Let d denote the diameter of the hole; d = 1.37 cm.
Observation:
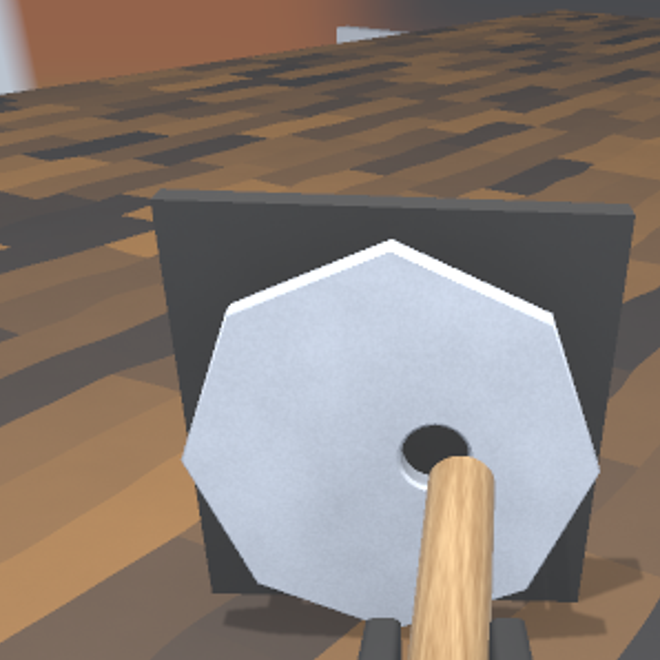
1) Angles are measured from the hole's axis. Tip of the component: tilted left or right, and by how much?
Right by 3°

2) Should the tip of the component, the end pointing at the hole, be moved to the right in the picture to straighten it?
No

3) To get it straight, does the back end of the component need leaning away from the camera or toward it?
Toward the camera

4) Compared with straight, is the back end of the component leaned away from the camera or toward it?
Away from the camera

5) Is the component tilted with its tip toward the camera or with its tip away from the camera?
It's tilted 6° with its tip toward the camera.

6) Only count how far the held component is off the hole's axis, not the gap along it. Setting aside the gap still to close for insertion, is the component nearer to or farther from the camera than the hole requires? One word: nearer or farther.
farther

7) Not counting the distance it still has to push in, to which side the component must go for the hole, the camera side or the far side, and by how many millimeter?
To the camera side, 0.8 mm.

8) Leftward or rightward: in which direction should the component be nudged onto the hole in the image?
Leftward
